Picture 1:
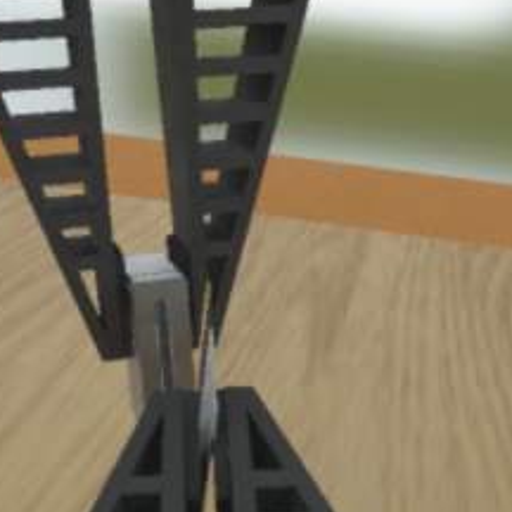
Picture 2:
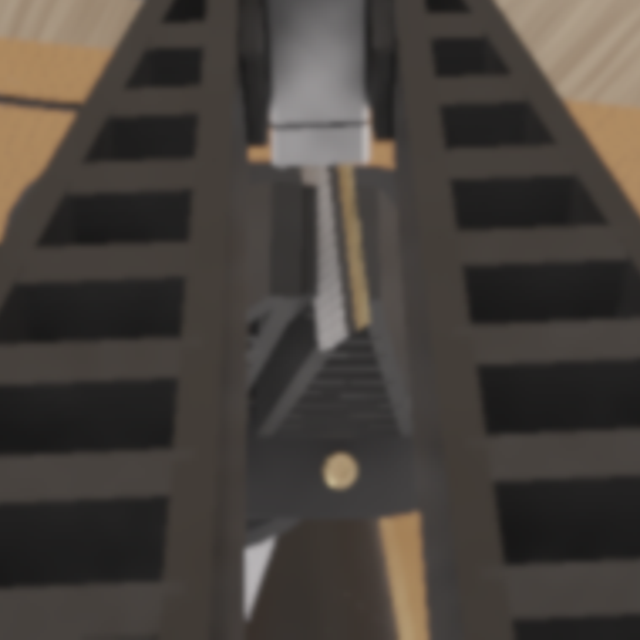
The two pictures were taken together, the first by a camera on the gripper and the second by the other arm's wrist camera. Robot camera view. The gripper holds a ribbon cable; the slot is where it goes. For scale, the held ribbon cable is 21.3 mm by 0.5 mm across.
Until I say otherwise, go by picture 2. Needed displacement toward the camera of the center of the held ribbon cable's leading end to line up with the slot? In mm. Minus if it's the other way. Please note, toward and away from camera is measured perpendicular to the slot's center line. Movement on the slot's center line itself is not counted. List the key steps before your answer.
Picture 2: leading end at (354, 210), slot at (317, 41)
Picture 1: leading end at (201, 341), slot at (167, 369)
Let g be the gap along the axis, d the offset away from picture 2's camera, and s the offset to the right in picture 2
s ≈ 3.4 mm
In picture 2 it looks 16.8 mm out along the axis: 0.68 g - 0.73 d + 0.01 s = 16.8
In picture 1 it looks -1.1 mm out along the axis: 0.32 g + 0.88 d + 0.35 s = -1.1
Solving: g = 15.7 mm, d = -8.3 mm
Answer: -8.3
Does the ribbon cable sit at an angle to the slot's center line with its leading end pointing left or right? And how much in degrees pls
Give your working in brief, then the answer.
Leading end at (354, 210)
20 mm back along its center line: (319, 245)
If it were straight, that would be at (355, 321)
The difference has a component of 34.2 px left
At about 8.97 px/mm, that's 34.2 / 8.97 = 3.8 mm
Its rear end leans asin(3.8 / 20) = 11° that way, so its leading end points right
Answer: right, 11 degrees
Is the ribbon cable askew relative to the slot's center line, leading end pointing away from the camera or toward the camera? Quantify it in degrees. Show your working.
Leading end at (354, 210)
20 mm back along its center line: (319, 245)
If it were straight, that would be at (355, 321)
The difference has a component of 65.5 px away from the camera
At about 7.96 px/mm, that's 65.5 / 7.96 = 8.2 mm
Its rear end leans asin(8.2 / 20) = 24° that way, so its leading end points toward the camera
Answer: toward, 24 degrees
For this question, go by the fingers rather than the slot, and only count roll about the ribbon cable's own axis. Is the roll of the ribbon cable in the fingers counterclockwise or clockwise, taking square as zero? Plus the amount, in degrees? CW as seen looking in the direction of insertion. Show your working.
Across its leading end, its midline runs from (342, 110) to (367, 317)
Square in the fingers, that would run from (354, 110) to (354, 317)
So it's rolled about 7° clockwise
Answer: clockwise, 7 degrees
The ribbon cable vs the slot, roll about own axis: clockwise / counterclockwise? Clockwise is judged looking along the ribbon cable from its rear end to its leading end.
clockwise
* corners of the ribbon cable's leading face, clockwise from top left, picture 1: (206, 283), (209, 283), (197, 392), (194, 392)
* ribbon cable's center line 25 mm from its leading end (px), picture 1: (207, 473)
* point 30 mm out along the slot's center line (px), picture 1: (204, 434)
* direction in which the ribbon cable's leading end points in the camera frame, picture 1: [-0.05, -0.65, 0.76]
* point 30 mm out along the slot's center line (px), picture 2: (323, 226)
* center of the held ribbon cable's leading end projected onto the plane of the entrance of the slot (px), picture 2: (353, 107)
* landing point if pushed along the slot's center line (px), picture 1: (182, 316)
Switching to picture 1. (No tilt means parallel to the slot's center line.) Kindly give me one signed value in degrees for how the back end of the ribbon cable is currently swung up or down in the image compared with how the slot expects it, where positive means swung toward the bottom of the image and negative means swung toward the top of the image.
+25°
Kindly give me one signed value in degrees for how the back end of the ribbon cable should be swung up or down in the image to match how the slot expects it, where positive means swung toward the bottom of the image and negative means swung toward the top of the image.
-25°
